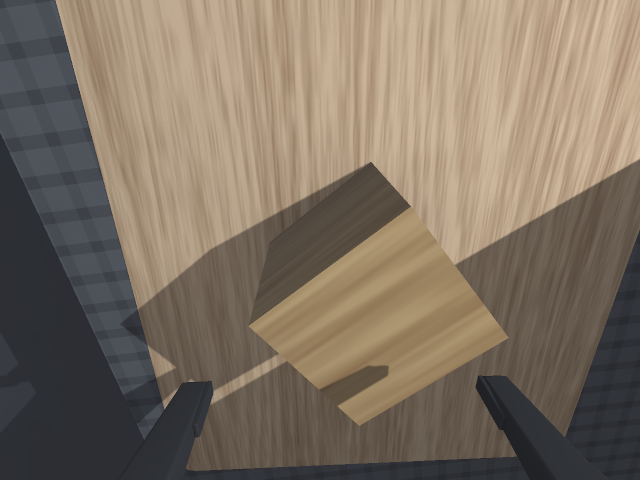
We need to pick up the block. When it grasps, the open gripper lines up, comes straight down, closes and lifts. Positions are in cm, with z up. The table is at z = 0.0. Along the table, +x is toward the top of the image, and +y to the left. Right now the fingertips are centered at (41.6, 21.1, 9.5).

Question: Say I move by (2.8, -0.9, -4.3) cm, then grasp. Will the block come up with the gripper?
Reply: No.

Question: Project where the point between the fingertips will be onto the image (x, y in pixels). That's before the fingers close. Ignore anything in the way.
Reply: (360, 233)
